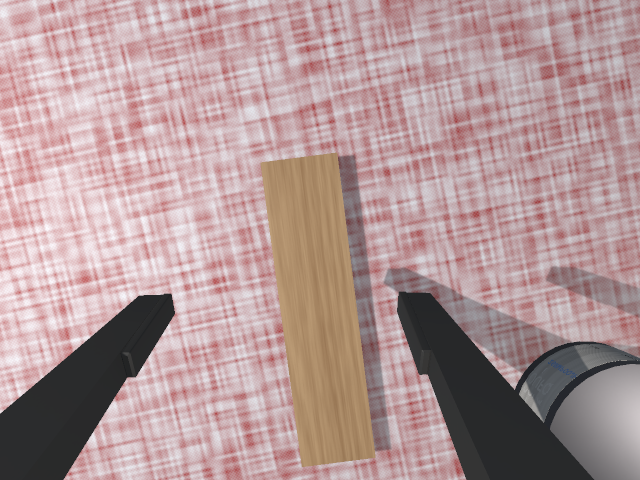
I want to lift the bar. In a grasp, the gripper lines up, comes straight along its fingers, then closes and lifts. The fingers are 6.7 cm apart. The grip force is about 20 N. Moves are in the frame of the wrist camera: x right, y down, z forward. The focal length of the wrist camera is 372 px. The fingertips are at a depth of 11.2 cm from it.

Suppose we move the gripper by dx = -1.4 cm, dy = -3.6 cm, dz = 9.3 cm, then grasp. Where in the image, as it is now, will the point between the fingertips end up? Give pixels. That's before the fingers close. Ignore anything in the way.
(276, 207)

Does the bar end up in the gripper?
No
